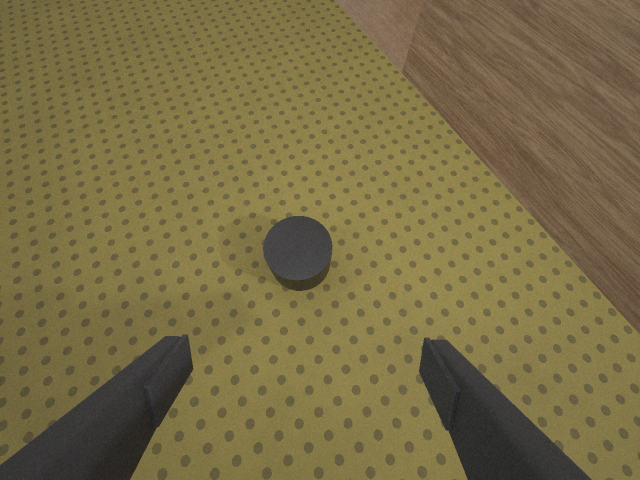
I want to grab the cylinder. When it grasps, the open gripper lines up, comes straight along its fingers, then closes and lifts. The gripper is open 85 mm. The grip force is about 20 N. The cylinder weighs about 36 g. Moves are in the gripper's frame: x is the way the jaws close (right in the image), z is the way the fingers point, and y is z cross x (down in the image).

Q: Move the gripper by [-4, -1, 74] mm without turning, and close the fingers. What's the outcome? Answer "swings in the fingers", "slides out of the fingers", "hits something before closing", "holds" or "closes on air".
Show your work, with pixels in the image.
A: Open fingertips: [238, 269] and [372, 271]
Their height above the table: 15 mm
Way in: clear.
The fingers overlap it by 17 mm from their tips.
Width at the pads: 39 mm
Once gripped, the pads press on it about 20° from head-on.
Weight: about 36 g
Center of mass: [299, 254]
The pads can hold that.
Answer: holds

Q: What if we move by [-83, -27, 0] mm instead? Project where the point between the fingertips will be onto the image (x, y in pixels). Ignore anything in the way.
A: [61, 284]

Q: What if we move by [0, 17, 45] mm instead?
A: [310, 320]
